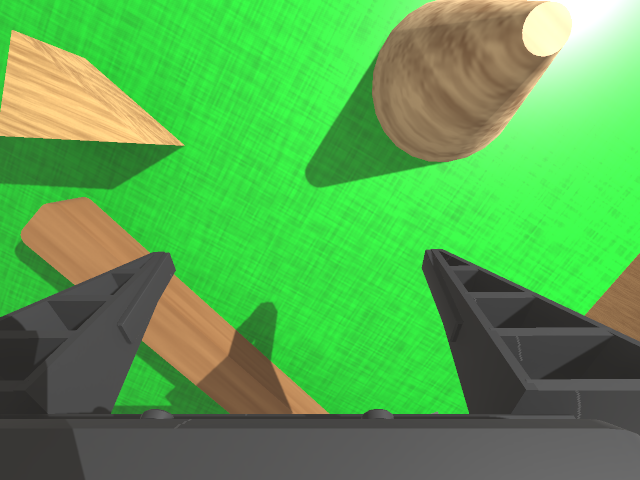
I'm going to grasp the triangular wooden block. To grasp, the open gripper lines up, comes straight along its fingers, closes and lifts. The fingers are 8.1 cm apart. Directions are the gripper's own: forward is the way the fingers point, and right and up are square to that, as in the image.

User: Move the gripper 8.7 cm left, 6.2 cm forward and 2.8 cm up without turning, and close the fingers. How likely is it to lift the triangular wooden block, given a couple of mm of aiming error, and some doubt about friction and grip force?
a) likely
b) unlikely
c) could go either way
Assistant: a
